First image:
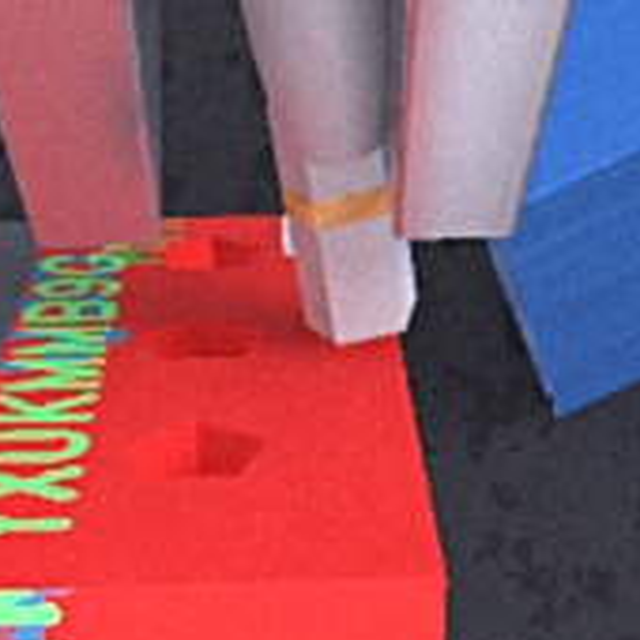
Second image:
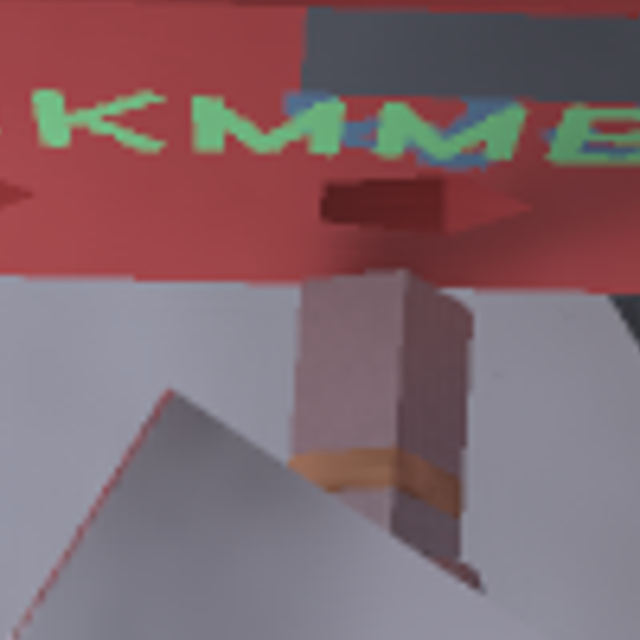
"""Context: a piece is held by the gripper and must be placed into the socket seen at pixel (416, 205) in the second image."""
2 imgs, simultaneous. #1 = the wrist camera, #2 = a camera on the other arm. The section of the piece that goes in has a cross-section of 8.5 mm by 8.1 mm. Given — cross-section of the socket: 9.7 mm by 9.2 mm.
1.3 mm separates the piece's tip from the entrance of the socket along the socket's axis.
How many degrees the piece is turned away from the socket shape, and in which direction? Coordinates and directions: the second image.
6° counterclockwise
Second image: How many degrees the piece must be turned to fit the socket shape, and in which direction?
6° clockwise
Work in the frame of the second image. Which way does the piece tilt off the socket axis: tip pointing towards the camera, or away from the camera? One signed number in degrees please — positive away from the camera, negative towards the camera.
+9
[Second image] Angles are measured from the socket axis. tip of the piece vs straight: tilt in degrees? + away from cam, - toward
+9°
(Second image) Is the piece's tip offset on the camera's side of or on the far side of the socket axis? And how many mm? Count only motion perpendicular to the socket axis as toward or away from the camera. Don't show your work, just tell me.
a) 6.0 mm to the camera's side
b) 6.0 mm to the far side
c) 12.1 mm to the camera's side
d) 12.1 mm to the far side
d
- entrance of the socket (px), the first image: (202, 339)
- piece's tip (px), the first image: (364, 321)
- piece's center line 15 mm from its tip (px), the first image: (331, 109)
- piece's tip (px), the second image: (380, 303)
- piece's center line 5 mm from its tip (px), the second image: (374, 406)
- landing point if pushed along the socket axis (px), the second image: (380, 274)
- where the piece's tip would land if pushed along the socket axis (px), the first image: (364, 339)
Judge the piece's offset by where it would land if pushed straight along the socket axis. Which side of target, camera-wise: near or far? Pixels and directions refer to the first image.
Near.
